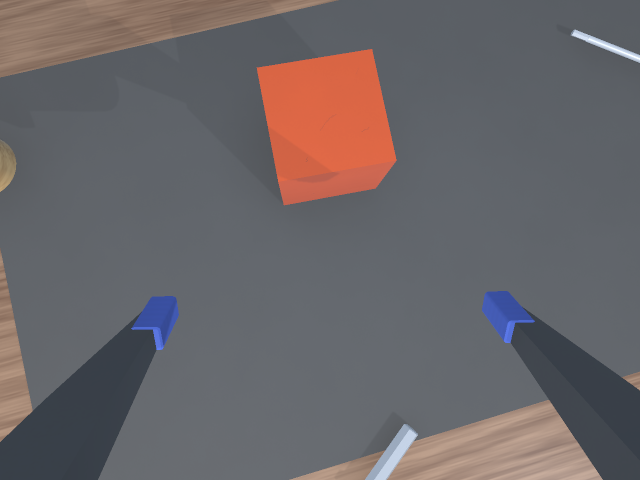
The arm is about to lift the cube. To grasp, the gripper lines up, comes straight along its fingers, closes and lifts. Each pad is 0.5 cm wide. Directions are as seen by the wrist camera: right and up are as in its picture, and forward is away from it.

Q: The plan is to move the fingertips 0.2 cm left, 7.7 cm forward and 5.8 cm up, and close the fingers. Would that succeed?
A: Yes.

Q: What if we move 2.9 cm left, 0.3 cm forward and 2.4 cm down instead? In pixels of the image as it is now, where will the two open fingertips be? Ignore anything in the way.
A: (93, 376) and (395, 370)

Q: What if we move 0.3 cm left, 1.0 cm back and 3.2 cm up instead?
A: (155, 206) and (484, 204)
